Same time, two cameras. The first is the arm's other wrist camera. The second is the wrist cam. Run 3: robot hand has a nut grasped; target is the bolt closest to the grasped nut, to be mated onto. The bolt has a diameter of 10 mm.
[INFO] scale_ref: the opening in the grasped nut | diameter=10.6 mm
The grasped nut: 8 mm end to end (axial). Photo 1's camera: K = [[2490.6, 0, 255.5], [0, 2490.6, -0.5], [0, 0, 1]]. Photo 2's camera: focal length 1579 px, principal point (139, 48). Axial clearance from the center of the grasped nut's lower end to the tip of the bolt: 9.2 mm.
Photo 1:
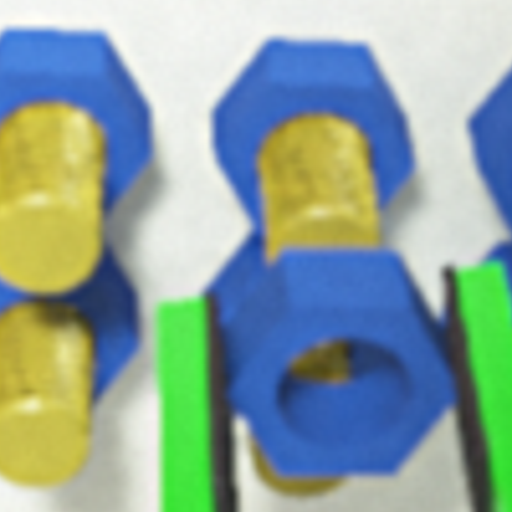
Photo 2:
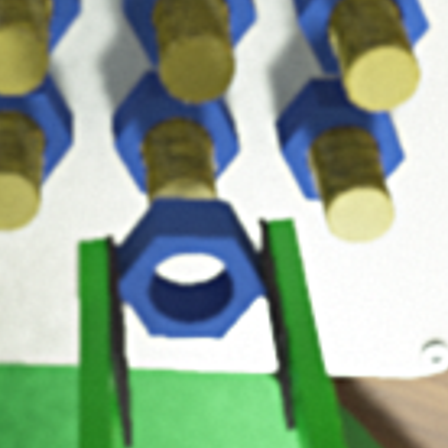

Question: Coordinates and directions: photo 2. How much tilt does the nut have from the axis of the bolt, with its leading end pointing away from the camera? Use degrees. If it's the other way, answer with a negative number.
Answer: -1
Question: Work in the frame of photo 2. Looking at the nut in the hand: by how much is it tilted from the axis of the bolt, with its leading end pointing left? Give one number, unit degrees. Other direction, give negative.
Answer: -2
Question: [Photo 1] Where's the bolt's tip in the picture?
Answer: (325, 258)
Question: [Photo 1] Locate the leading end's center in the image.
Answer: (333, 330)
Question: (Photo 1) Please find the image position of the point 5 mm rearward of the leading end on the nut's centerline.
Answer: (339, 367)
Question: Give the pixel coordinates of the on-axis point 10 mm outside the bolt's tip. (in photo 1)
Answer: (333, 330)
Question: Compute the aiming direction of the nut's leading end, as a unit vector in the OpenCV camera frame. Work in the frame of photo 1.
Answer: [-0.07, -0.46, 0.89]
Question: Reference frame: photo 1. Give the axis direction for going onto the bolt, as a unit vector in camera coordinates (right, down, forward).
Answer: [-0.04, -0.48, 0.88]
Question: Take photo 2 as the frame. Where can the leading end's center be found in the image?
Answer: (188, 247)
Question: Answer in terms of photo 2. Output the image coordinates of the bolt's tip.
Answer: (184, 210)
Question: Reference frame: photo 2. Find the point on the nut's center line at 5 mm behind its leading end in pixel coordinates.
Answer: (190, 272)
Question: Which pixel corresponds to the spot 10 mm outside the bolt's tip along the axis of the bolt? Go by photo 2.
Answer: (189, 255)
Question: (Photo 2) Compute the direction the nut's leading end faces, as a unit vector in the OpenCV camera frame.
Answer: [-0.01, -0.50, 0.86]
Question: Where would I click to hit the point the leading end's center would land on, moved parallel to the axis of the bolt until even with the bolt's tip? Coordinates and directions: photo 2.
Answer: (183, 206)
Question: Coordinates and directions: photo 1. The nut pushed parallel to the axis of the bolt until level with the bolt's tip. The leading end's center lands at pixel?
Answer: (326, 265)
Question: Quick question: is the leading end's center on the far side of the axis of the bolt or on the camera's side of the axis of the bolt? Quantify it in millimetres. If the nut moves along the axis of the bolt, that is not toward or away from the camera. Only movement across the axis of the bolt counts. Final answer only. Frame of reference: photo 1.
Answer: Far side, 0.7 mm
